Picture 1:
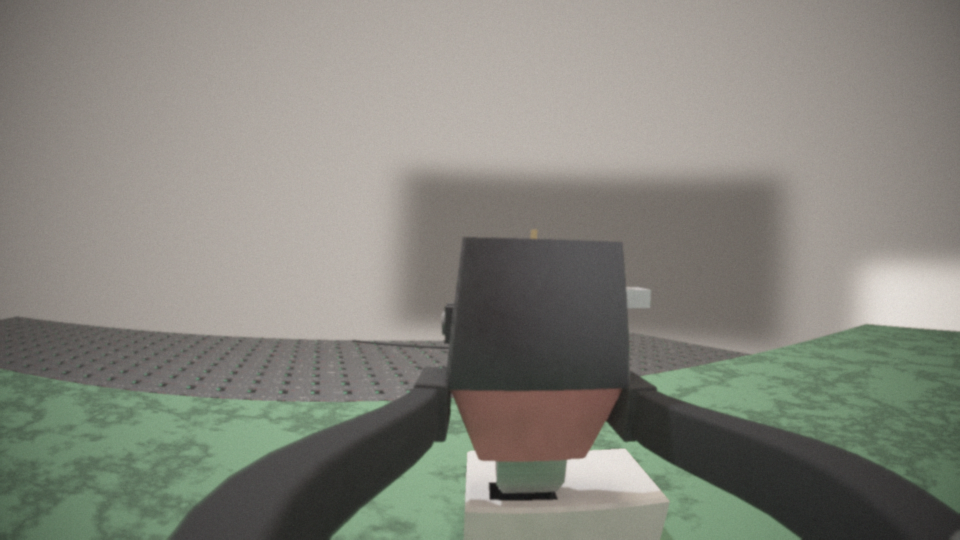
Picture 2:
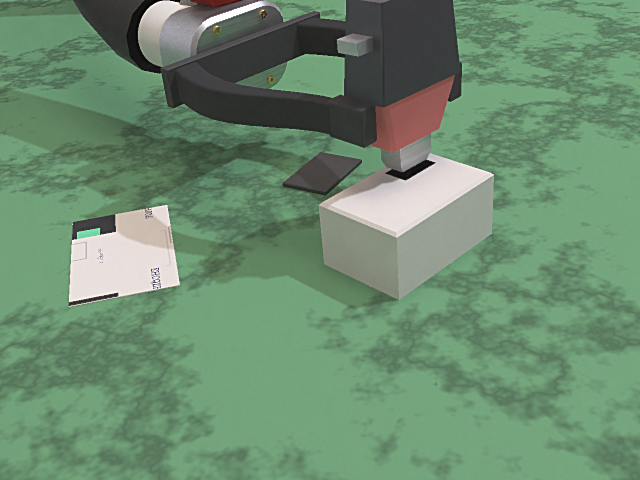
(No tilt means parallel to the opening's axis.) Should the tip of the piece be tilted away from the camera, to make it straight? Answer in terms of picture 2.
Yes
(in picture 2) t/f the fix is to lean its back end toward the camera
true
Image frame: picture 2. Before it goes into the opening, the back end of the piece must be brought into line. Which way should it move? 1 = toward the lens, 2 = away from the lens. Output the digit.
1
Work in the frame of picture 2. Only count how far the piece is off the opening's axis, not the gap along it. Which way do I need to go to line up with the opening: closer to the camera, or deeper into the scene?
Deeper into the scene.
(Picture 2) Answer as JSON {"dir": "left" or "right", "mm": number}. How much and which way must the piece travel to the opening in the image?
{"dir": "right", "mm": 1.8}
